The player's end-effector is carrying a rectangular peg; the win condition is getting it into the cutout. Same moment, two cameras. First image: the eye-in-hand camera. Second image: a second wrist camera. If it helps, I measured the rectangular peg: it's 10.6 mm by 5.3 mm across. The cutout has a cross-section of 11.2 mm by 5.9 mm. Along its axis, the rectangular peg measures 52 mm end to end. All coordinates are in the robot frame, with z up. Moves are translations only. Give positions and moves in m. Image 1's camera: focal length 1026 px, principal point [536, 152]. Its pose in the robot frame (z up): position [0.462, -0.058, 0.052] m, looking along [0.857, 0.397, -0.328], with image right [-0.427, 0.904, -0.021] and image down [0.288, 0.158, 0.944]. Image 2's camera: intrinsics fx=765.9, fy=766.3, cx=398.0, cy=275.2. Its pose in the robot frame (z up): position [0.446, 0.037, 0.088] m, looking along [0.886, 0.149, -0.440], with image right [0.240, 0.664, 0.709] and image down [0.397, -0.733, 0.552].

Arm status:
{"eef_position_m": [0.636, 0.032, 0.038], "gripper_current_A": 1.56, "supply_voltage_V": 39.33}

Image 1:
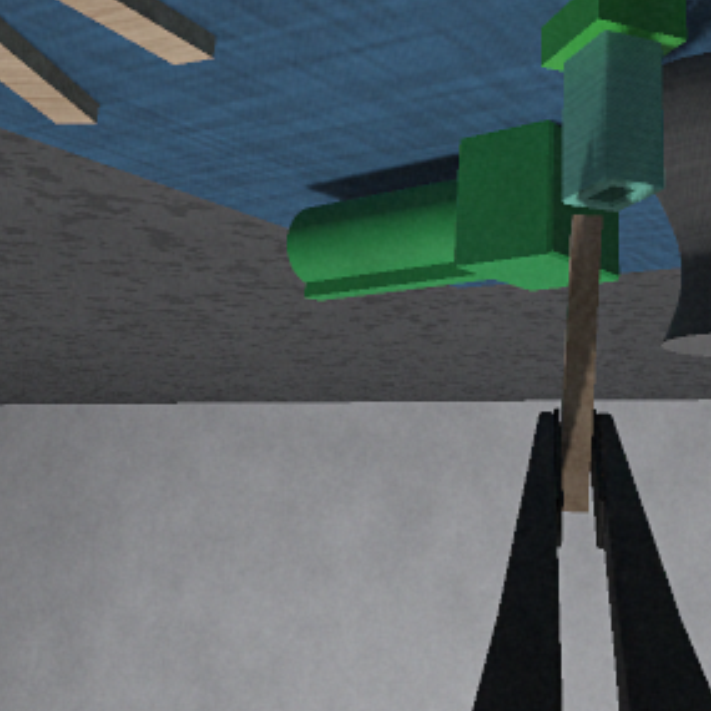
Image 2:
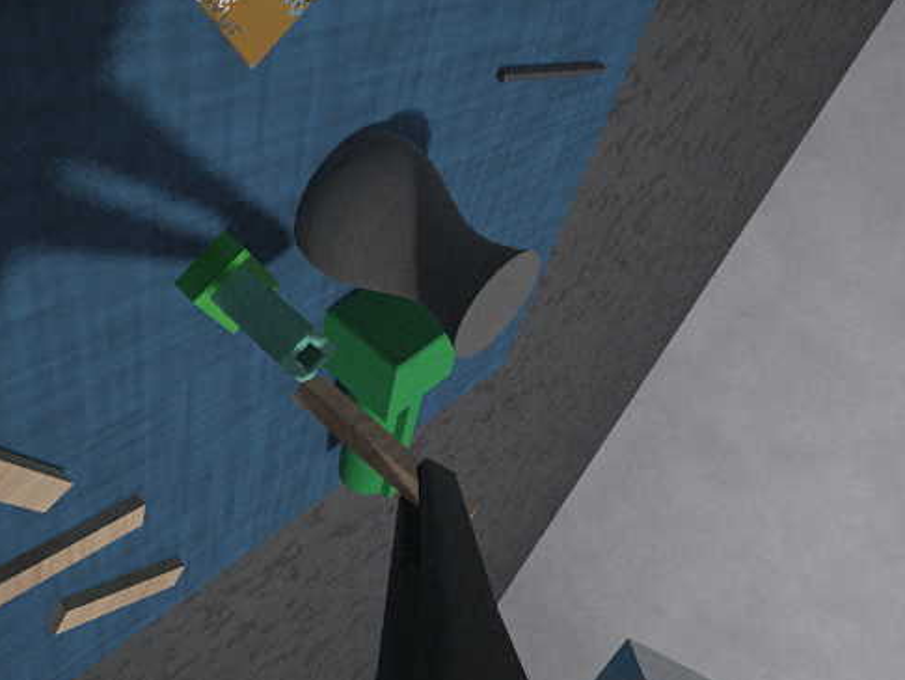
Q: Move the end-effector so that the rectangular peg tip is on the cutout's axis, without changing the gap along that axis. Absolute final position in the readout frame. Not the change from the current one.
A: [0.637, 0.038, 0.038]
